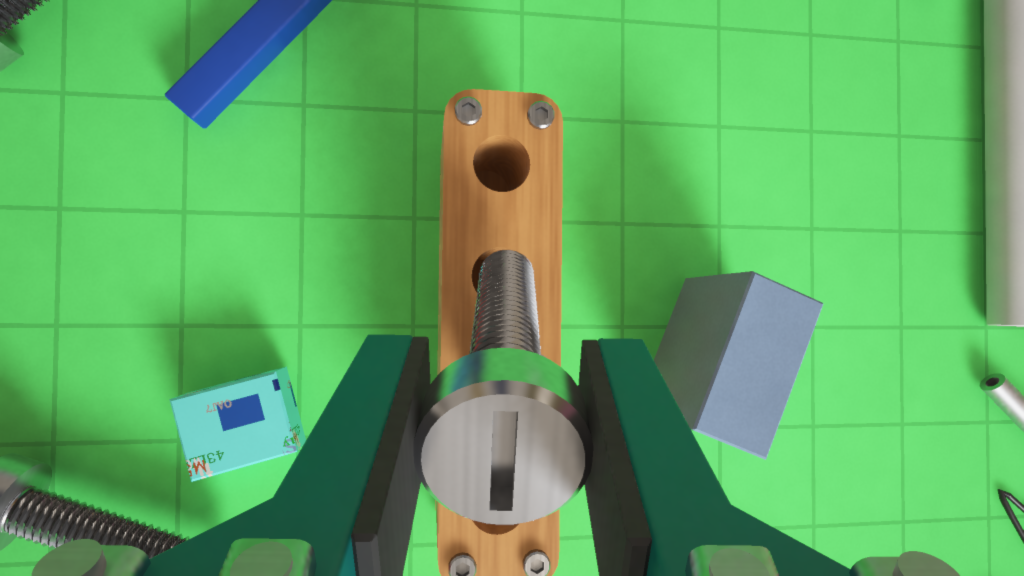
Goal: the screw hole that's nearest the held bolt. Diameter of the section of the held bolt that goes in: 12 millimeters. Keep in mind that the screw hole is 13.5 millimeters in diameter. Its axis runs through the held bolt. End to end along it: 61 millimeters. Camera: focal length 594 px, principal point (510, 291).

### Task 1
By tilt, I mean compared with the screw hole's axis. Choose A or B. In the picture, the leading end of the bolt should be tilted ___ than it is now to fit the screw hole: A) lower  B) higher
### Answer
A
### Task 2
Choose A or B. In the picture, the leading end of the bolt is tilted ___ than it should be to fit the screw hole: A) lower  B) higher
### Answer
B
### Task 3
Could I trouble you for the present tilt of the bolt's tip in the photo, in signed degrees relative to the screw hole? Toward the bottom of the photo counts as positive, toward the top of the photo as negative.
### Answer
-26°
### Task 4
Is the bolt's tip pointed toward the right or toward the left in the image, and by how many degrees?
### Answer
Toward the right, 7°
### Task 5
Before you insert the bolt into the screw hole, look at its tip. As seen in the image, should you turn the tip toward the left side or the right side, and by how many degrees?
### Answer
The left side, 7 degrees
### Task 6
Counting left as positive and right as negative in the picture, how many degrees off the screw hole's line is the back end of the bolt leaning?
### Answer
7°
